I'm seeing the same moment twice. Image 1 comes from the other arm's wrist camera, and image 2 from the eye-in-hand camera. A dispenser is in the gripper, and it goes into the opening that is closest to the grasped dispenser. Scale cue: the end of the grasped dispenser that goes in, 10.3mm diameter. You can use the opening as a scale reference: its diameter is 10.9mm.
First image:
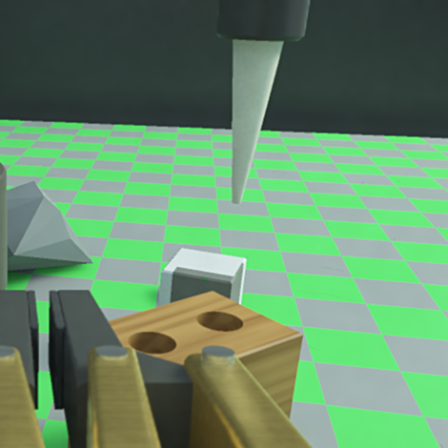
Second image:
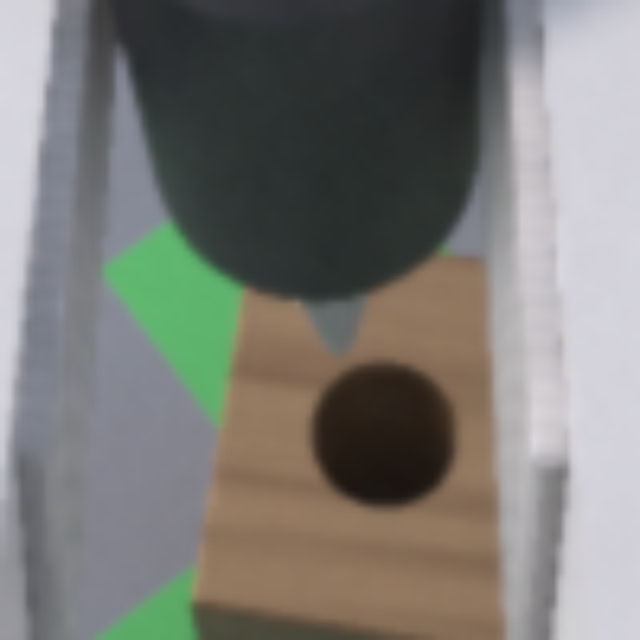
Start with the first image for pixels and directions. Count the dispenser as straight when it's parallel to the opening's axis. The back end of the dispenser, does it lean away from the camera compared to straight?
Yes
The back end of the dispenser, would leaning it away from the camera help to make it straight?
No
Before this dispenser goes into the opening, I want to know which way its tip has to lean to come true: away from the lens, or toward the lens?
Away from the lens
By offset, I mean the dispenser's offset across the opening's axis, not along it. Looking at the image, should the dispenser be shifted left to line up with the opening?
Yes
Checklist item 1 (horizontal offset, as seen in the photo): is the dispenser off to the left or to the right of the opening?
Right
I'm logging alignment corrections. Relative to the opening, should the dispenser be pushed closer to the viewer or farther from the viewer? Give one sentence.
It should be pushed closer to the viewer.
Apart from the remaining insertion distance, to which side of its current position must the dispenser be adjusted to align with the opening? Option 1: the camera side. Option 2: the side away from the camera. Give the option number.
1
